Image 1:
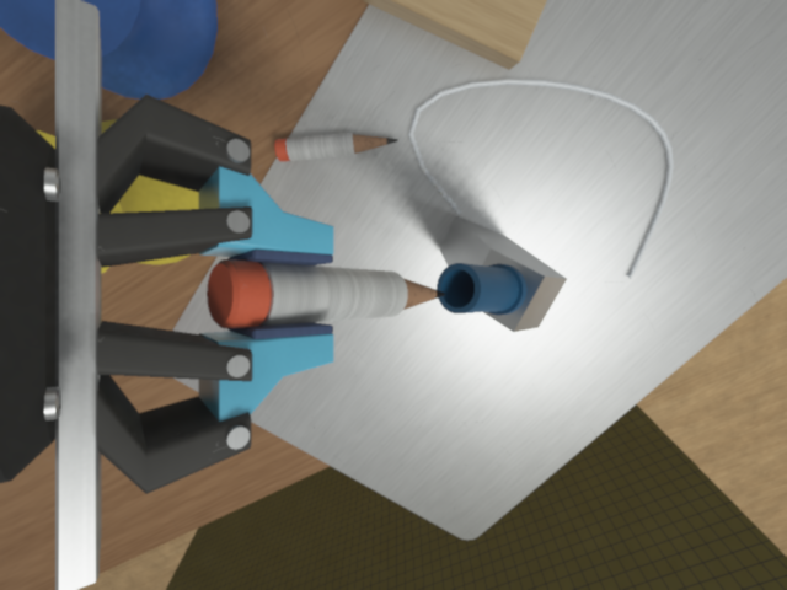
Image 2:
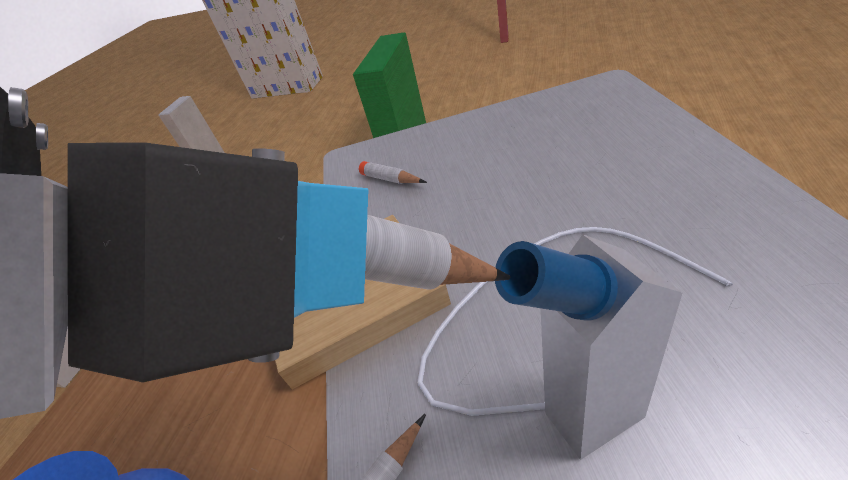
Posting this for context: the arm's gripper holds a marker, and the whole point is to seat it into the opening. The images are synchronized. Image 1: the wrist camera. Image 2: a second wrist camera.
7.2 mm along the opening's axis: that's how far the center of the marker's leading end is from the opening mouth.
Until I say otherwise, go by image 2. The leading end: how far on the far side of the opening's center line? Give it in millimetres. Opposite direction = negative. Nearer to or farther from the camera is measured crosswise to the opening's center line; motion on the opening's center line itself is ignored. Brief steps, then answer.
Image 2: leading end at [508, 277], opening at [518, 272]
Image 1: leading end at [443, 294], opening at [457, 288]
Let g be the gap along the axis, d the offset away from image 2's camera, and s the offset downward in image 2
s ≈ 2.4 mm
In image 2 it looks 2.8 mm out along the axis: 0.64 g + 0.77 d - 0.01 s = 2.8
In image 1 it looks 2.4 mm across the axis (down is positive): -1.0 d = 2.4
Solving: g = 7.3 mm, d = -2.4 mm
Answer: -2.4

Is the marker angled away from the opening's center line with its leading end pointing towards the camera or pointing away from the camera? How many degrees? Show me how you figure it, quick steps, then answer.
If it were straight, the marker would be seen about 41° from end-on
It's seen about 41° from end-on
Its rear end leans 41 - 41 = 0°
Answer: 0 deg

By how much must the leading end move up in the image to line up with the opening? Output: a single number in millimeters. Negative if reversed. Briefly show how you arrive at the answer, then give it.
Leading end at [508, 277], opening at [518, 272]
Gap along the axis ≈ 7.2 mm
Pushed straight in, it lands at [522, 280]
Its miss has a component of 7.0 px down in the image
Scale that way ≈ 2.94 px/mm
Offset = 7.0 / 2.94 = 2.4 mm
Answer: +2.4

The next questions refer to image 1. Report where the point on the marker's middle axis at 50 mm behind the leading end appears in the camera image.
[353, 294]

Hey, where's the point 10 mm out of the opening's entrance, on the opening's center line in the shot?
[444, 288]

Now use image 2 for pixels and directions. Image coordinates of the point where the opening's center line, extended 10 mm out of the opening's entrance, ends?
[499, 268]

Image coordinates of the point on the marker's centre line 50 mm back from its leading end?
[382, 250]

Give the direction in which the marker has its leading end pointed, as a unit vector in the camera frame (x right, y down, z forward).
[0.77, 0.19, 0.61]

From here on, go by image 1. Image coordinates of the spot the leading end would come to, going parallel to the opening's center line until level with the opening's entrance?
[452, 294]

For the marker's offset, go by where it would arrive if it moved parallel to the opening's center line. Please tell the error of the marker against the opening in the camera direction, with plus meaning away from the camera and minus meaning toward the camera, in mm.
+2.4 mm

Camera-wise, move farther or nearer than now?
Nearer
